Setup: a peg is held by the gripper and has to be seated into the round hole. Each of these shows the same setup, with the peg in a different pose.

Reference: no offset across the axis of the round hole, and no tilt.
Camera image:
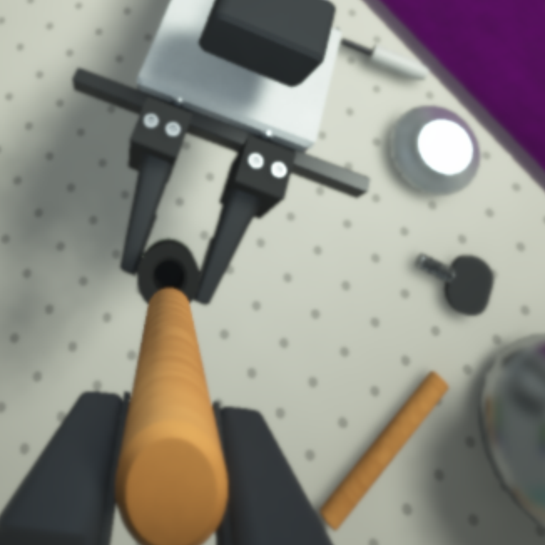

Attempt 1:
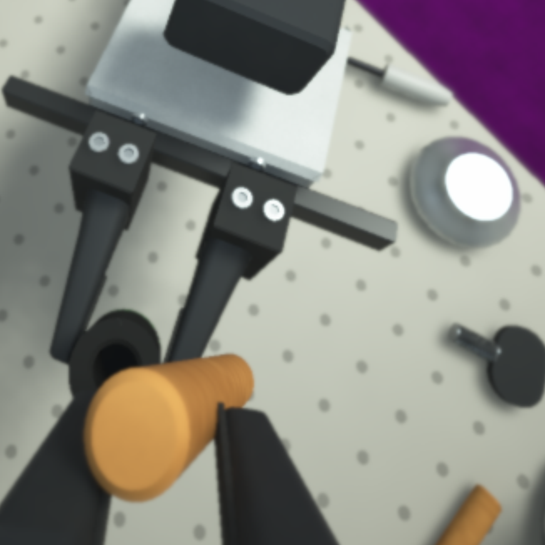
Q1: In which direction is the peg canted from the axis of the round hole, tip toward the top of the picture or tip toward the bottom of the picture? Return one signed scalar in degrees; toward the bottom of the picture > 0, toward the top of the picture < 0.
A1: 7
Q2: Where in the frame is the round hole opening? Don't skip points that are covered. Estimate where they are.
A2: (114, 370)
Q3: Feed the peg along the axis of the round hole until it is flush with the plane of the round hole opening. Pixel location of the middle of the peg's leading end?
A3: (228, 376)

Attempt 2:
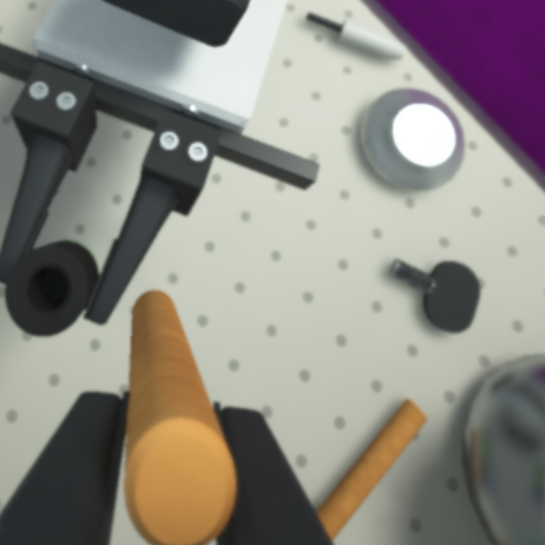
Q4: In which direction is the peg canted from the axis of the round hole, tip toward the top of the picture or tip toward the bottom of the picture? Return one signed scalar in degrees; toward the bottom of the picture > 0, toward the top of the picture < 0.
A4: 0
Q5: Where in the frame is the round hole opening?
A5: (46, 290)
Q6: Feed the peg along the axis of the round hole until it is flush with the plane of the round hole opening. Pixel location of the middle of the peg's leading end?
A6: (155, 303)
